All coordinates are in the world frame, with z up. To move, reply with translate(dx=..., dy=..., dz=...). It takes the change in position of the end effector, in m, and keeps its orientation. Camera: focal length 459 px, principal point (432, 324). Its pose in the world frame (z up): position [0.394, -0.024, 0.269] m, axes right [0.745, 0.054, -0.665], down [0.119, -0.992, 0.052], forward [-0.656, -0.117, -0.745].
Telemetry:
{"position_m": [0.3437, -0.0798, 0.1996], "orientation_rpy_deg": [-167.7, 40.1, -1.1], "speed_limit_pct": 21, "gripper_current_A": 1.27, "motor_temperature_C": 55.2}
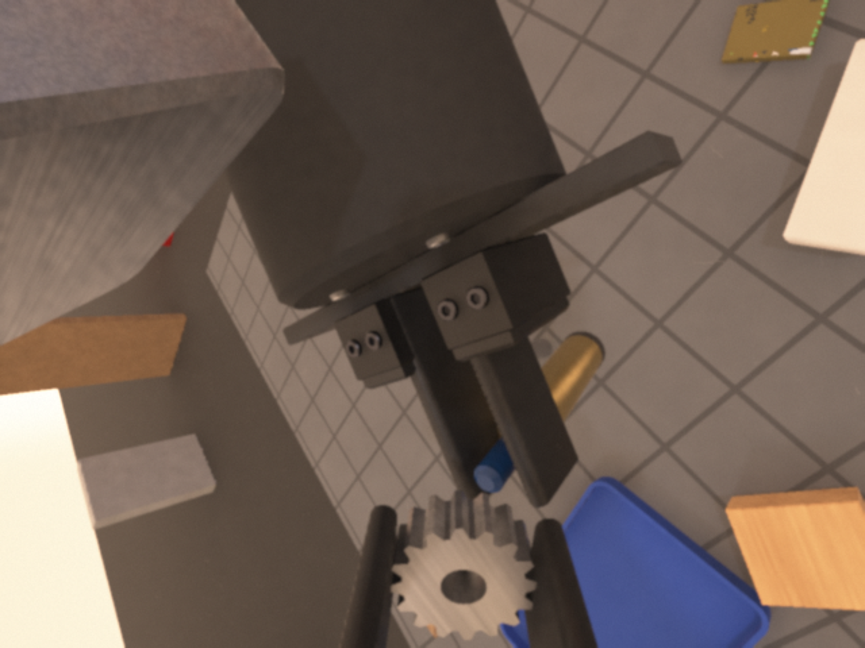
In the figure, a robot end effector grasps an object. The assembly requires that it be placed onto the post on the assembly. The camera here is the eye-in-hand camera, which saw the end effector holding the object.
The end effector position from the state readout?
[0.3437, -0.0798, 0.1996]
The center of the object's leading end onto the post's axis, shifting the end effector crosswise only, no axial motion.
translate(dx=-0.0037, dy=0.0006, dz=0.0007)
